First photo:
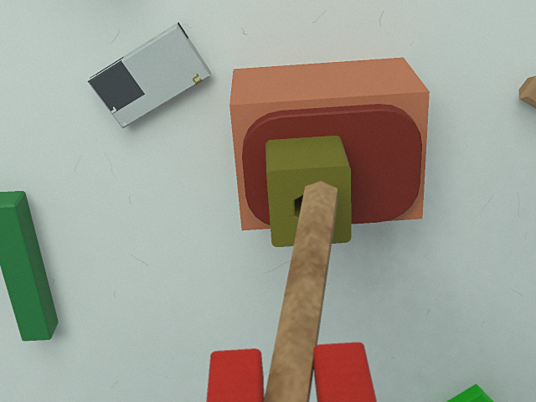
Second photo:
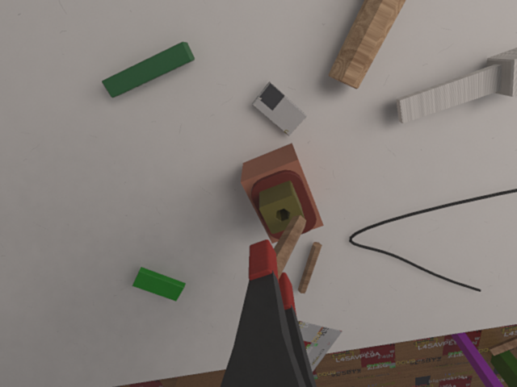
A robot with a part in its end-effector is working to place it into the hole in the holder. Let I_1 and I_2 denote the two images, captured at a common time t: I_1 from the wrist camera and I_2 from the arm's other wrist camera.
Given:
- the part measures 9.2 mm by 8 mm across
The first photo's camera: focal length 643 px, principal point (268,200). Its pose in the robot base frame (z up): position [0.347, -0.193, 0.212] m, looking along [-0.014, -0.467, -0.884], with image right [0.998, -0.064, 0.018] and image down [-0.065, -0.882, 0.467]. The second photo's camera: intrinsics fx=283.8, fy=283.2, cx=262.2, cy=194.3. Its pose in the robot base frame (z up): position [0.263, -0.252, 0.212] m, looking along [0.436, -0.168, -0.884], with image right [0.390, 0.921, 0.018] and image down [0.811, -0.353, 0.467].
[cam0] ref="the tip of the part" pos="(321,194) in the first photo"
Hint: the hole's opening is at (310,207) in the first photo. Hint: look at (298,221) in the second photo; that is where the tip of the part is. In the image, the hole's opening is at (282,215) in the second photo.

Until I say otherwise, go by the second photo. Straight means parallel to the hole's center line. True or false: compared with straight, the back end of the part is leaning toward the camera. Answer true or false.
true
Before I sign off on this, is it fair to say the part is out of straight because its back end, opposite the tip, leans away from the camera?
No
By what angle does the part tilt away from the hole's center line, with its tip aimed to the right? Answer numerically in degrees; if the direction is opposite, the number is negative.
21
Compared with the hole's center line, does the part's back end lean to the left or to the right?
Left
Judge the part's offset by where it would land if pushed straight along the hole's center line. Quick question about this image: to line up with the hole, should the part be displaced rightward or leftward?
It should be displaced leftward.
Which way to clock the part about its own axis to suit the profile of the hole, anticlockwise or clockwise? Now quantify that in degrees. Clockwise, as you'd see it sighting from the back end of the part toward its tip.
0 degrees
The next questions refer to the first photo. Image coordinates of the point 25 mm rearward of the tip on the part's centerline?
(307,275)
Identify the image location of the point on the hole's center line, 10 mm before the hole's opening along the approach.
(313,226)
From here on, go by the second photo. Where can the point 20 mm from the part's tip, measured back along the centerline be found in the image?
(289,238)
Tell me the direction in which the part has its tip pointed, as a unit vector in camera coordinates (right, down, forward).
[0.36, -0.37, 0.86]
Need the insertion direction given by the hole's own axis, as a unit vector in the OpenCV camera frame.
[-0.02, -0.47, 0.88]
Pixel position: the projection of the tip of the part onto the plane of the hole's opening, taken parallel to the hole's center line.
(297,213)
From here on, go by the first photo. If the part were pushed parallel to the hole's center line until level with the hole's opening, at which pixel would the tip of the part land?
(318,178)
